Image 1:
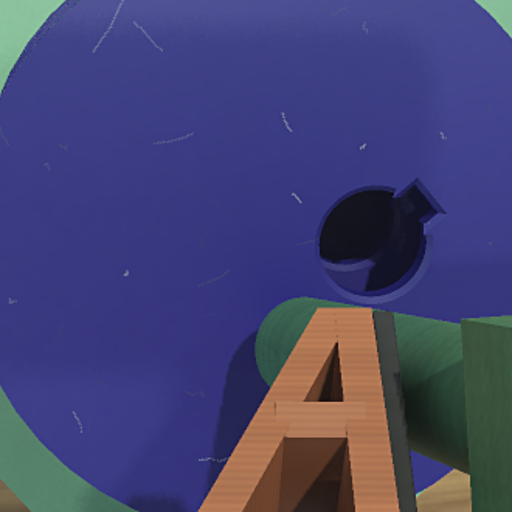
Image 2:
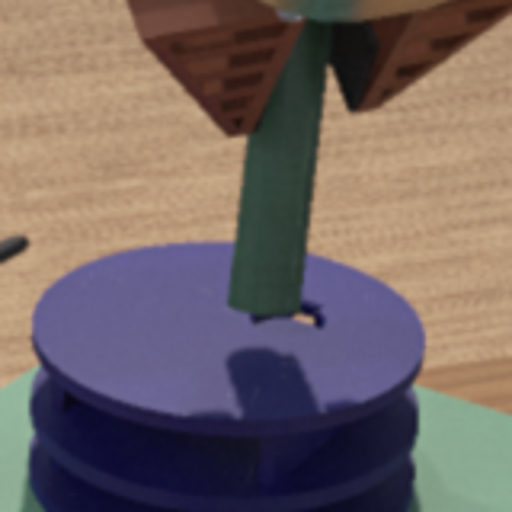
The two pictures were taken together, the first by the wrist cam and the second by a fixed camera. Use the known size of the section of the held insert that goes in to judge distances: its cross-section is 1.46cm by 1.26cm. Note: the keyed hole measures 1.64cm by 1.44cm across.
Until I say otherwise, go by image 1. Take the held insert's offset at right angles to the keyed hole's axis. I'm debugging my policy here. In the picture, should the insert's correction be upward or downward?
Upward

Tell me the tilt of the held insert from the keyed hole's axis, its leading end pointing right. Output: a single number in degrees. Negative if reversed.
-9

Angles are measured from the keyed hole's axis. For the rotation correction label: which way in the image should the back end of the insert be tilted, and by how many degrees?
Left, 9°

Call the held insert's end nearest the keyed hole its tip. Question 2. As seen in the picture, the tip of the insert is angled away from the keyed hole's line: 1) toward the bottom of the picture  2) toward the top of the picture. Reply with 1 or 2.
1

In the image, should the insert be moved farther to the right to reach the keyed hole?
Yes

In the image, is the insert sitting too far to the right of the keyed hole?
No

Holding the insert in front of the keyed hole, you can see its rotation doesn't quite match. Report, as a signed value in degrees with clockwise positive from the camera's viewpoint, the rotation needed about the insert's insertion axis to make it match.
-39 degrees

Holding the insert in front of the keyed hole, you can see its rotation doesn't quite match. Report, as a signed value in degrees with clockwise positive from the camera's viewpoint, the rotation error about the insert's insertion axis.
+39 degrees

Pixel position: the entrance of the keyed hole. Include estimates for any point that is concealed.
[374, 245]

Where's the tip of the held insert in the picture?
[303, 348]

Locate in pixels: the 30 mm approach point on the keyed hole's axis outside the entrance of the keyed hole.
[441, 312]

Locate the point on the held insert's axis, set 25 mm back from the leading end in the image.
[381, 371]

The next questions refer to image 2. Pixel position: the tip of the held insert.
[258, 308]

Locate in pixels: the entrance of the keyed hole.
[288, 318]

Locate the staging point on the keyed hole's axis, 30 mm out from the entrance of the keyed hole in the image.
[295, 182]

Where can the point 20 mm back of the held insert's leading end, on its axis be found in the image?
[270, 208]

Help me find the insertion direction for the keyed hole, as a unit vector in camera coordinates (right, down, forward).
[-0.05, 0.96, 0.27]

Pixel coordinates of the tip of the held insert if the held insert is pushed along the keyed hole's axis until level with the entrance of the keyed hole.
[256, 348]

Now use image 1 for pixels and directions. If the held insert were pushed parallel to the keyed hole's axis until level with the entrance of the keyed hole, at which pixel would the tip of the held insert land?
[291, 327]
